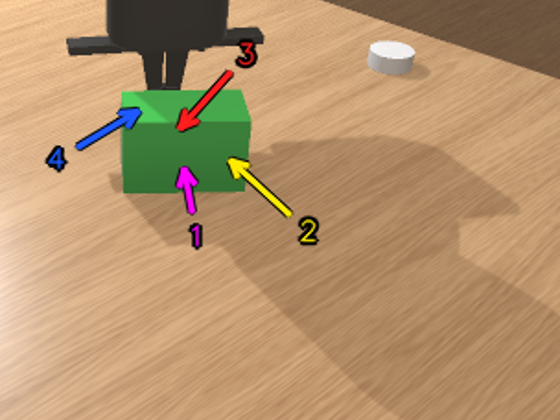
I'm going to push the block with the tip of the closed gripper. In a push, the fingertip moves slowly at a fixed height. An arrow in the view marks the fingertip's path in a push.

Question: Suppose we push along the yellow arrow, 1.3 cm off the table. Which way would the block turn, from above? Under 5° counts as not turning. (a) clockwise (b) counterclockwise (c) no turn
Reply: b
